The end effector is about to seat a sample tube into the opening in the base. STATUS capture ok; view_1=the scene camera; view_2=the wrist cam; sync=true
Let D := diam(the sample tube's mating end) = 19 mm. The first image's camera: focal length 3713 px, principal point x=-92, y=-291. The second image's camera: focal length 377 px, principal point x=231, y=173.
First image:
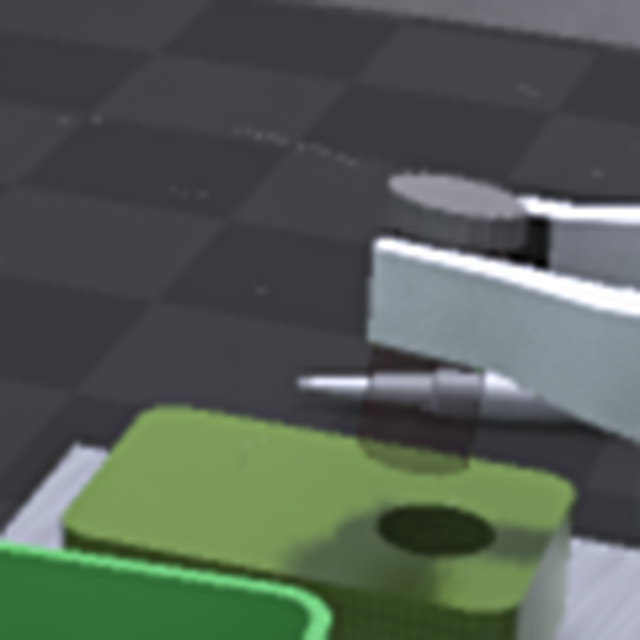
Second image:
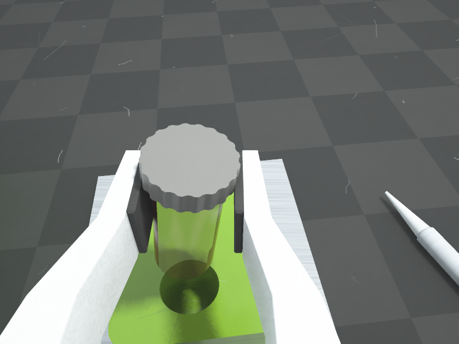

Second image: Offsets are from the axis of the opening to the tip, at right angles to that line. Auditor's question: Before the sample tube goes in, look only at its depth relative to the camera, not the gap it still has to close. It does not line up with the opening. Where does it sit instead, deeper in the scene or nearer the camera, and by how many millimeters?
Deeper in the scene, 5 mm

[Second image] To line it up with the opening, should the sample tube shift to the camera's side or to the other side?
the camera's side

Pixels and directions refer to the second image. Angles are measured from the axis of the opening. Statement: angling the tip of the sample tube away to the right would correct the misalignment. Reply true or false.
true

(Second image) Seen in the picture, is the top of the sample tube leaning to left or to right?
right

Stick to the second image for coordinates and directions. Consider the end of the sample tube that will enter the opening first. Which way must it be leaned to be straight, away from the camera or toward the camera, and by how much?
Toward the camera, 6°

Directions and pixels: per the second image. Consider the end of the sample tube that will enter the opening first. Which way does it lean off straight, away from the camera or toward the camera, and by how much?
Away from the camera, 6°

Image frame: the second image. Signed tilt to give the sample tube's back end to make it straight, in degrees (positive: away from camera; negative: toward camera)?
+6°
